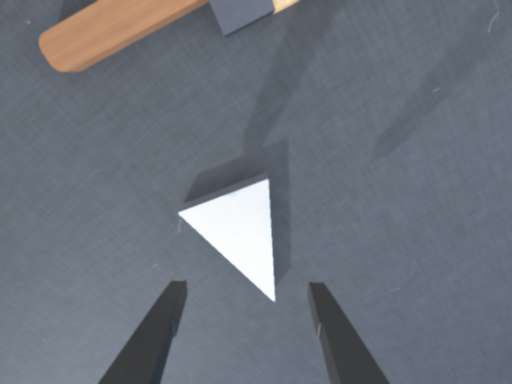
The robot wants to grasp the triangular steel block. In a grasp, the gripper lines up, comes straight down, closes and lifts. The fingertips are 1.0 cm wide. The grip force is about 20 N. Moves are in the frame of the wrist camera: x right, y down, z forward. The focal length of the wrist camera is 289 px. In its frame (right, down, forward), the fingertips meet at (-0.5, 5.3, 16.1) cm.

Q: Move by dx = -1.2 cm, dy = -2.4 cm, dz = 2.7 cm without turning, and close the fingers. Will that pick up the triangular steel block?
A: Yes

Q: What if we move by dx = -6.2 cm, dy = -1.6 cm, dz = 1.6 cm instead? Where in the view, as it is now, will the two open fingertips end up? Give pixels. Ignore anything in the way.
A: (91, 252) and (201, 253)

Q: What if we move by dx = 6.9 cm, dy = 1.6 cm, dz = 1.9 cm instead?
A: (306, 303) and (412, 304)
